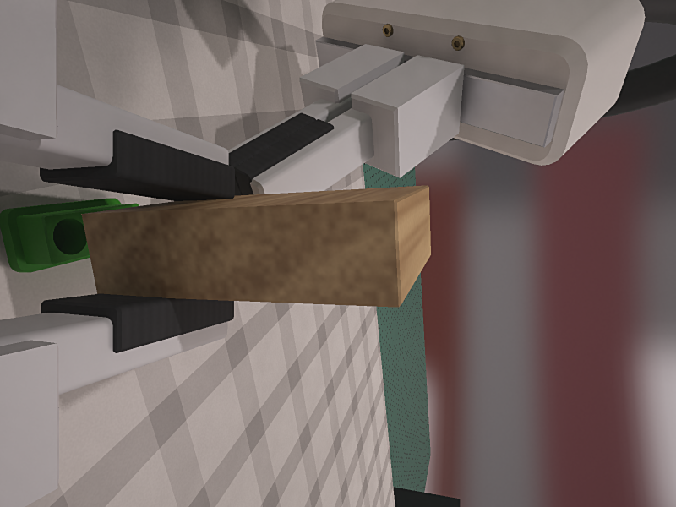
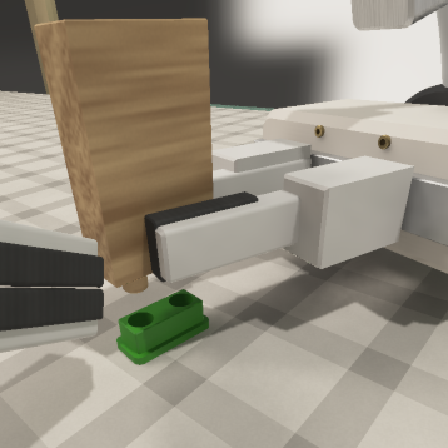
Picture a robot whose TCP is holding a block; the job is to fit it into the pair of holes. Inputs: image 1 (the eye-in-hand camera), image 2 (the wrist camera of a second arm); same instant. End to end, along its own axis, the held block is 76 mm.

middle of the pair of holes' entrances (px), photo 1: [100, 230]
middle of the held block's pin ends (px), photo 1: [132, 239]
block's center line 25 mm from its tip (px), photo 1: [211, 237]
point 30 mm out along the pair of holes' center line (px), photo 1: [190, 228]
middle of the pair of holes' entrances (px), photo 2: [161, 309]
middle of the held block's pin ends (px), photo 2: [157, 278]
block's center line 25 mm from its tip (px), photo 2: [149, 211]
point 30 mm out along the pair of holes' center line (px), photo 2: [152, 234]
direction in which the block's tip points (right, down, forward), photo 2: [0.04, 0.84, 0.55]
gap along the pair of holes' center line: 11.8 mm
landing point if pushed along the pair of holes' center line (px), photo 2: [160, 305]
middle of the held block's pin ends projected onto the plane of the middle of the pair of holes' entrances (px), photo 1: [98, 239]
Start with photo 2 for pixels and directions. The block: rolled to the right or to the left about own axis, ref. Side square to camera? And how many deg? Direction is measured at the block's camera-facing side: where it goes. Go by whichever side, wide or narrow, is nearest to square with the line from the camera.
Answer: 31° right
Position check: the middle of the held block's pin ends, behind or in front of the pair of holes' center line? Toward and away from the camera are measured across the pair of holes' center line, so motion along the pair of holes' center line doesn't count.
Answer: behind
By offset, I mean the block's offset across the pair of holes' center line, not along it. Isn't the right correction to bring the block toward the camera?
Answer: Yes
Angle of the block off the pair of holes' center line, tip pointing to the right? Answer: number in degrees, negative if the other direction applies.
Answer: 0
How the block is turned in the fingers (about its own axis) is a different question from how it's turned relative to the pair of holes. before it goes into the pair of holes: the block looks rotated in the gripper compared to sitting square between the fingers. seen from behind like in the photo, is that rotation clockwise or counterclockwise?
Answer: counterclockwise
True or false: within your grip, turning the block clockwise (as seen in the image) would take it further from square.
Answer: False
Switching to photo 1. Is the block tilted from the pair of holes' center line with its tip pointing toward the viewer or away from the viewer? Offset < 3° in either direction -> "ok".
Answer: ok
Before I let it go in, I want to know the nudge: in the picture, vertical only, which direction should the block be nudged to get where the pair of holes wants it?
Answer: Up
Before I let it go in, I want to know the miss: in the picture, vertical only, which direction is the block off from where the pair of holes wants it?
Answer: Down
